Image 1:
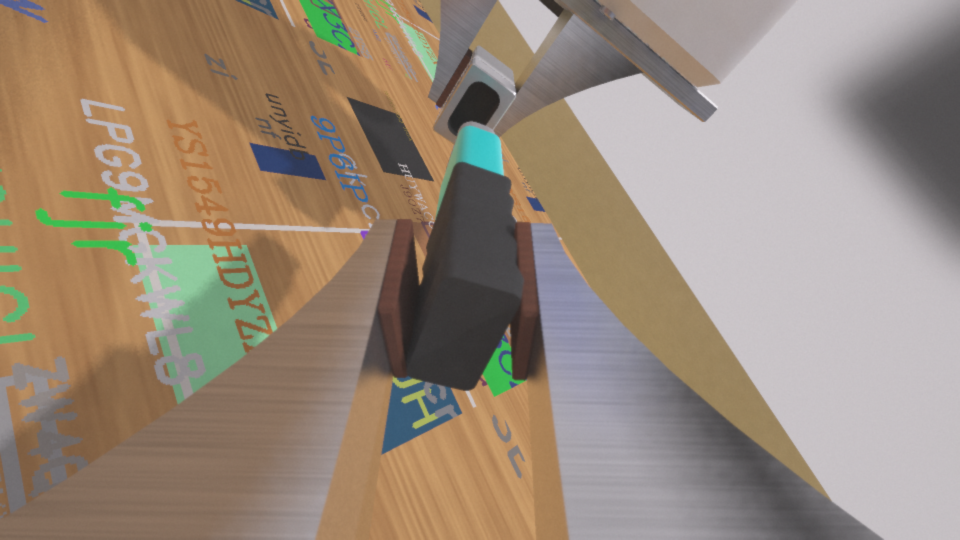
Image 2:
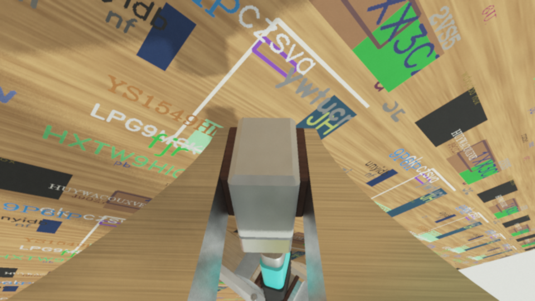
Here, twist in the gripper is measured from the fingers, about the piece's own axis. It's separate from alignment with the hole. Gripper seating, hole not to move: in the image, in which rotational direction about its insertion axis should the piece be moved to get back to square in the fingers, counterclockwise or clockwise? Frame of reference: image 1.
Counterclockwise

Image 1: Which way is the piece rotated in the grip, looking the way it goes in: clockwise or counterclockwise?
clockwise

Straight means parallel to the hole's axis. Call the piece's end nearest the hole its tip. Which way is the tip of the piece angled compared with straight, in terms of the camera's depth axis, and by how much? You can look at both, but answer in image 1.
Toward the camera, 1.5°

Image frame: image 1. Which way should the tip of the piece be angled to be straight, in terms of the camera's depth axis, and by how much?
Away from the camera, 1.5°

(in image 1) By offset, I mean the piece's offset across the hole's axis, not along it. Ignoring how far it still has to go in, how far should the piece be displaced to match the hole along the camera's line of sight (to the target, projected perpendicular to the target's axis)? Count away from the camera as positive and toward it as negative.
-4.6 mm

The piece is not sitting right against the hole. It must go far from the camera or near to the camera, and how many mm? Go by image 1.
Near to the camera, by 4.6 mm.

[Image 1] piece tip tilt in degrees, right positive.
-2.1

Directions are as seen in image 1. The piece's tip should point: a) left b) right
b

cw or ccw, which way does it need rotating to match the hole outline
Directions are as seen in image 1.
cw

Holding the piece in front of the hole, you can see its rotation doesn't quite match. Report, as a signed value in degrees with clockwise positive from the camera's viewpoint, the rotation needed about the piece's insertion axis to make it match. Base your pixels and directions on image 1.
+14.1 degrees

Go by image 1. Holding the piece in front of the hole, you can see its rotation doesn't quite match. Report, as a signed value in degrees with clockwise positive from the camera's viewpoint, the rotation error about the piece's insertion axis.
-14.1 degrees

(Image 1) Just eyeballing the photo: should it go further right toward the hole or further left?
It should go further left.
